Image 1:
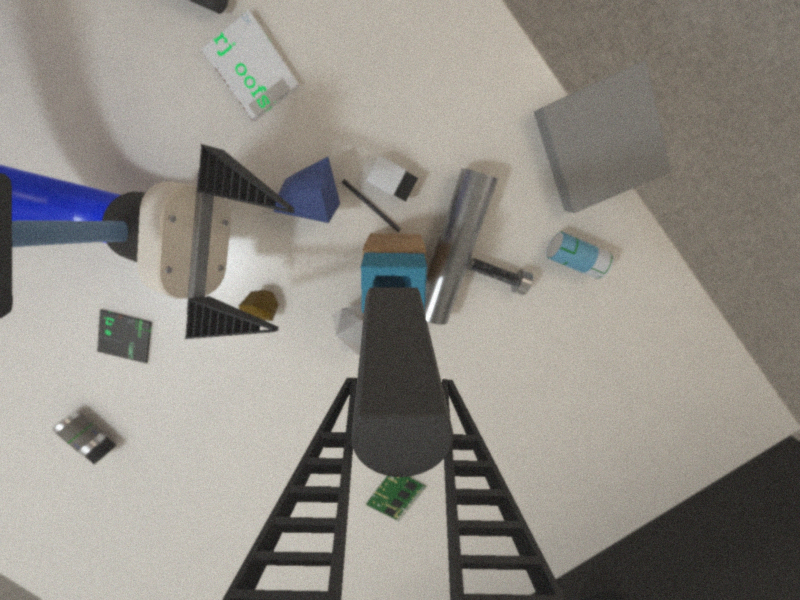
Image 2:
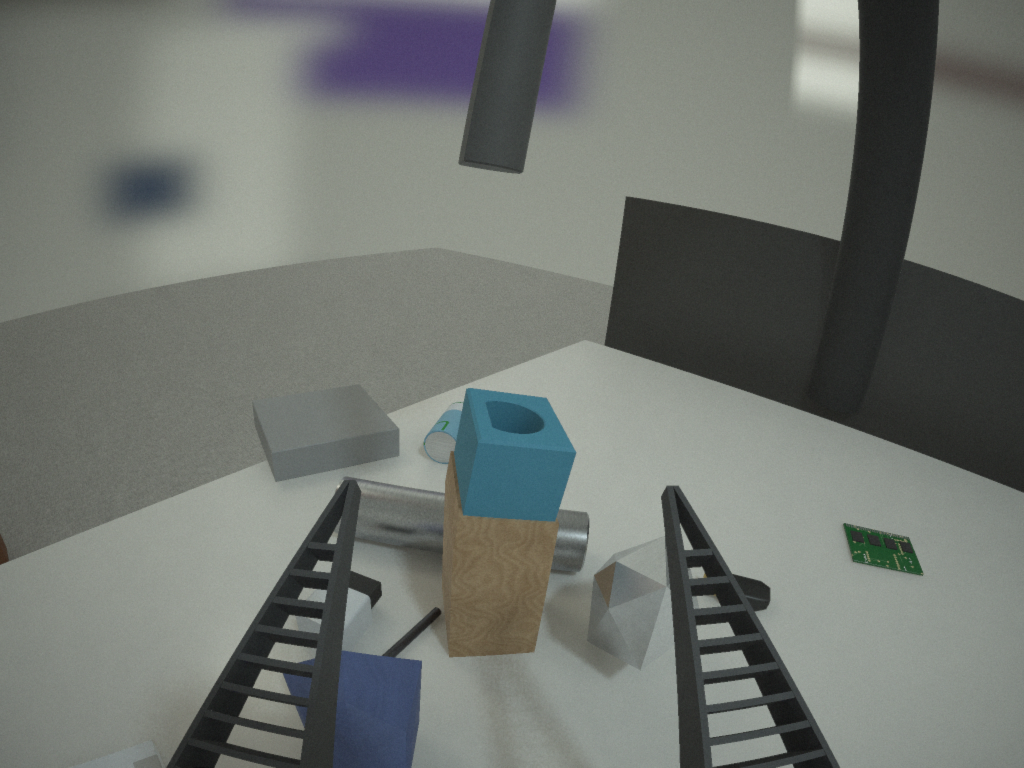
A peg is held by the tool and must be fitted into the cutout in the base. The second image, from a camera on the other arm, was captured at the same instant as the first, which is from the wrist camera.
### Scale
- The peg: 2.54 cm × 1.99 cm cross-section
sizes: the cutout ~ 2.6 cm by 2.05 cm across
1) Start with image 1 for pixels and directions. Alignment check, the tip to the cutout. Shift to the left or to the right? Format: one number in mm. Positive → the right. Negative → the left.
-1
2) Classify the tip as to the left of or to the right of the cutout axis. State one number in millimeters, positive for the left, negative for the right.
-1
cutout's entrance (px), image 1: (392, 286)
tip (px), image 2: (483, 166)
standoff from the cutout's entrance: 83 mm
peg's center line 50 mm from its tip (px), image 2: (511, 21)
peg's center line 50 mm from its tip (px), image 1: (397, 360)
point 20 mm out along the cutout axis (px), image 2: (521, 364)
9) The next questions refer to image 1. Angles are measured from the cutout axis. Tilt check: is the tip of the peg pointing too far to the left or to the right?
left
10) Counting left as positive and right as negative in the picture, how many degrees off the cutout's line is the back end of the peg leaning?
-2°
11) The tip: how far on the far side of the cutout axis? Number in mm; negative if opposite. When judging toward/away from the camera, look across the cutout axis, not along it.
-26
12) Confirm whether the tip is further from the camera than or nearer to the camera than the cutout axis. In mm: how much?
nearer, 26 mm
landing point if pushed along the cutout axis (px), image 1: (395, 248)
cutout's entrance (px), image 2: (509, 415)
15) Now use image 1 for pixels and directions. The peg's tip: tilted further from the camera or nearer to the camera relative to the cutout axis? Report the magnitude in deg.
further, 1 deg
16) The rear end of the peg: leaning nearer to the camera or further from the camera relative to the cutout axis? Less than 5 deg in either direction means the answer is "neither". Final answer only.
neither
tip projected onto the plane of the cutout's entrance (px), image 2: (437, 405)
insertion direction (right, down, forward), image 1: [0.00, -0.41, 0.91]
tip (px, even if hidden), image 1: (393, 301)
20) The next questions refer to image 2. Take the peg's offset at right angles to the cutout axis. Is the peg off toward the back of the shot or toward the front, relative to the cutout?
Toward the front
